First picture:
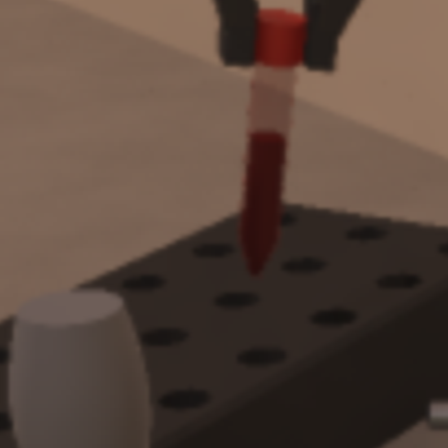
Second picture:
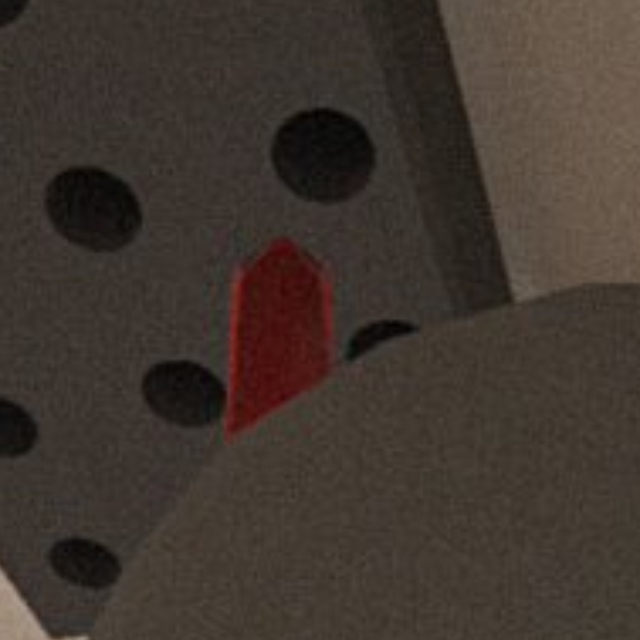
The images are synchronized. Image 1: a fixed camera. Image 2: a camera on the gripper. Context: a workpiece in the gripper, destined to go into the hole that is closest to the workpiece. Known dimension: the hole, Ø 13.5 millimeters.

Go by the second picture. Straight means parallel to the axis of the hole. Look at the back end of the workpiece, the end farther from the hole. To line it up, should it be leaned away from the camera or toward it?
Away
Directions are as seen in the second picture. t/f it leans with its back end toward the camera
true
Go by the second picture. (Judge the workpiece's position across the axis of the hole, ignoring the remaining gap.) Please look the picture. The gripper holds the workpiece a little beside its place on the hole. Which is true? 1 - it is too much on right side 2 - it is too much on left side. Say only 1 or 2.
2
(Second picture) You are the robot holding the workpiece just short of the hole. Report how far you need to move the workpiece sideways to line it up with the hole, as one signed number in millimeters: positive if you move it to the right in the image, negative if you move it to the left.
+2.5 mm
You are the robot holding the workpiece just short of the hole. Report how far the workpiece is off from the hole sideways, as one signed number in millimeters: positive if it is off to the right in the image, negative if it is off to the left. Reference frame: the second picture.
-2.5 mm
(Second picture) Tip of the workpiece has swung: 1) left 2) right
1
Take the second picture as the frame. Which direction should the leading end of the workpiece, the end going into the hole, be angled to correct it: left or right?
right
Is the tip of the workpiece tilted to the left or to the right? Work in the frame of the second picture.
The tip is tilted to the left.
